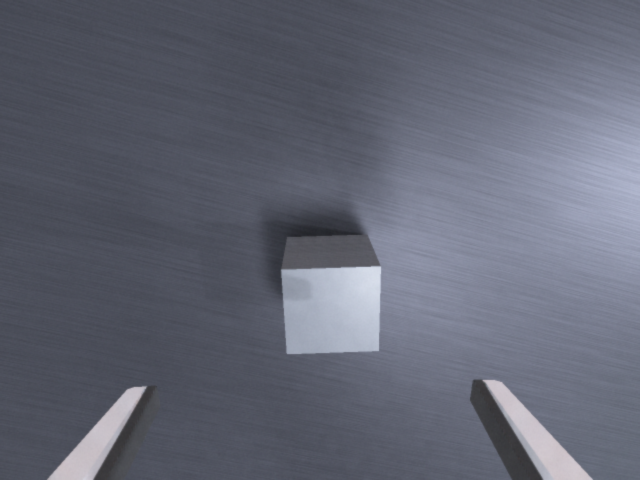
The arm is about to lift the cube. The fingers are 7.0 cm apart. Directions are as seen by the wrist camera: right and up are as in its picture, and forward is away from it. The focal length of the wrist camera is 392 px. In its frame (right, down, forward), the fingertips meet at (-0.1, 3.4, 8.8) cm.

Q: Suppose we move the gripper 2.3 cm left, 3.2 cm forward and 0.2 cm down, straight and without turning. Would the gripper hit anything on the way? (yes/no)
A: no

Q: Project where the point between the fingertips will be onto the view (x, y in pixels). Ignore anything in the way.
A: (240, 358)

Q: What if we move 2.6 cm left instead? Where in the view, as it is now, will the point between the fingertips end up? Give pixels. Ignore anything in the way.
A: (201, 392)

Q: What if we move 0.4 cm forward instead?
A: (315, 384)
